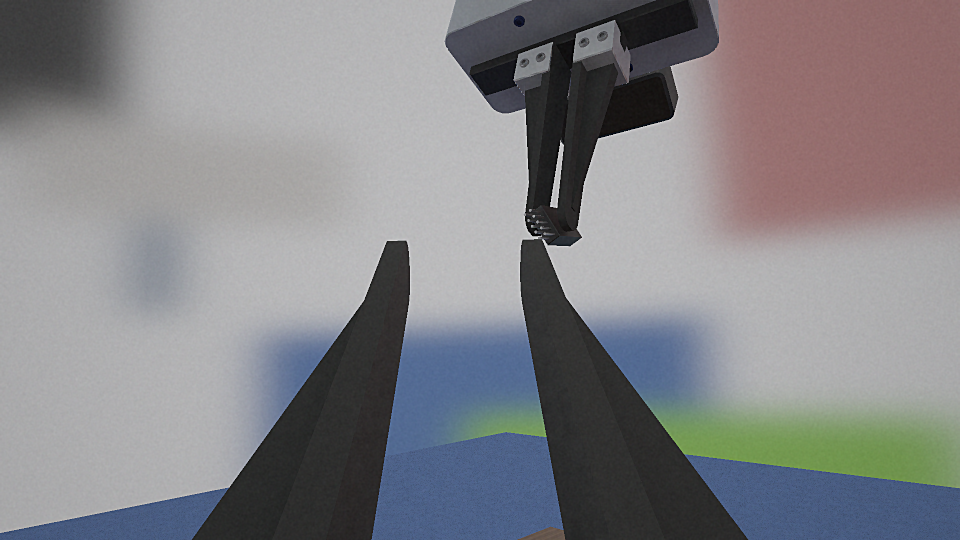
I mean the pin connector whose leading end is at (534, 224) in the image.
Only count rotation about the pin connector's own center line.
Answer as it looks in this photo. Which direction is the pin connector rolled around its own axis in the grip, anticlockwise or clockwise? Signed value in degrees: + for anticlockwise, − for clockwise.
+27

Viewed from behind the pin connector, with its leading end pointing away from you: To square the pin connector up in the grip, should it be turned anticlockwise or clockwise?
anticlockwise
